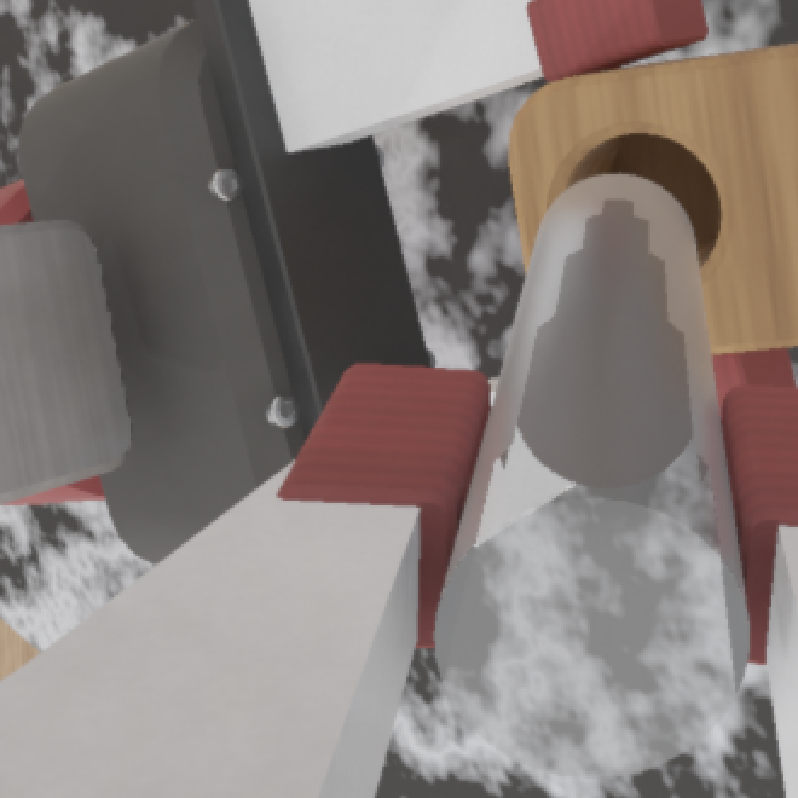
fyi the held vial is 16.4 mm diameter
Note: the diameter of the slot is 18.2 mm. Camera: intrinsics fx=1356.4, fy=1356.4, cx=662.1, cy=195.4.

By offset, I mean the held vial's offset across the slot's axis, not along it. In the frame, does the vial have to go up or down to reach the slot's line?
It has to go up in the frame.
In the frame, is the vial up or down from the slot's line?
It's down from the line in the frame.
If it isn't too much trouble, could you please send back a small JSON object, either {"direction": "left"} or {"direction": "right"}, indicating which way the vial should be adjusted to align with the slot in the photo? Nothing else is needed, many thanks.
{"direction": "right"}
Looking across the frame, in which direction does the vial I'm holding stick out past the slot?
To the left.
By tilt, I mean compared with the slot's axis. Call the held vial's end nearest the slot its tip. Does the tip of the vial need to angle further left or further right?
Further right
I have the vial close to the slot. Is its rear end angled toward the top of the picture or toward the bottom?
Bottom
